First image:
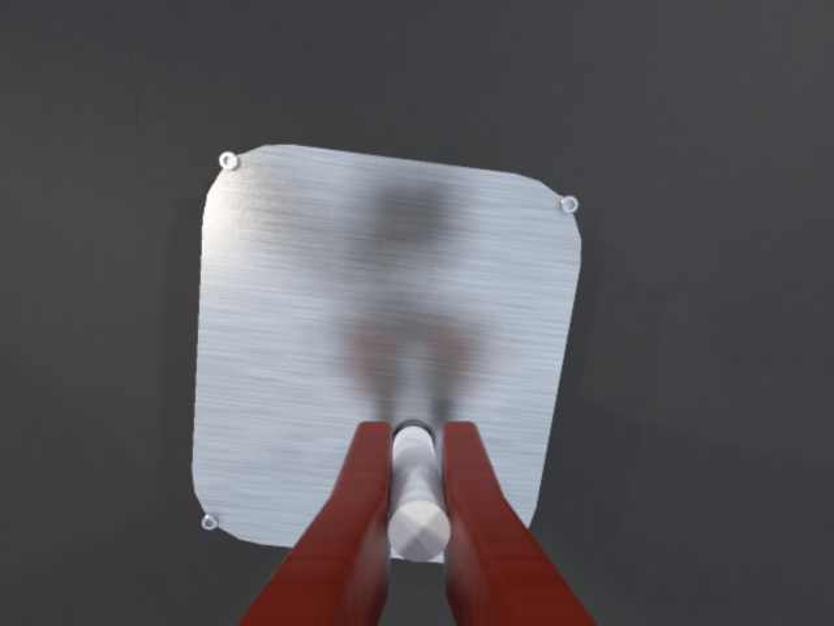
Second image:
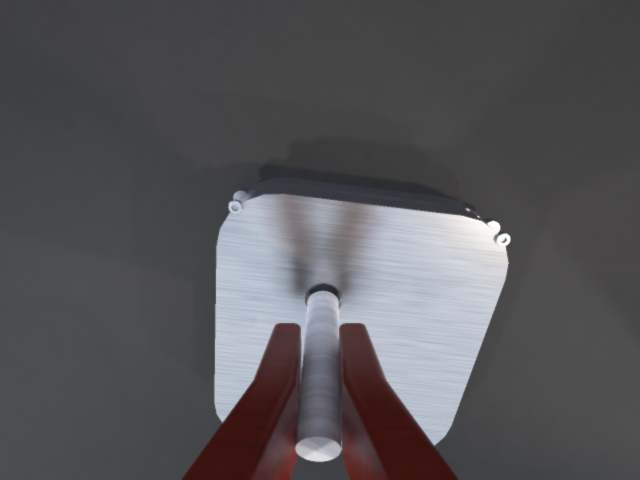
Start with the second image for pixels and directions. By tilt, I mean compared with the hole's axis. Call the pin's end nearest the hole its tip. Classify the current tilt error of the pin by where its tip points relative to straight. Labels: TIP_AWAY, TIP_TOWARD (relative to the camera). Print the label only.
TIP_TOWARD

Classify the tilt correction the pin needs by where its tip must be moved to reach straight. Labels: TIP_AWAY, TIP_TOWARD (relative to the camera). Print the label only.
TIP_AWAY

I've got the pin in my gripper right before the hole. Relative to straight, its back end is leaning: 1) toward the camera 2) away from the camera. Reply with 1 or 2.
2
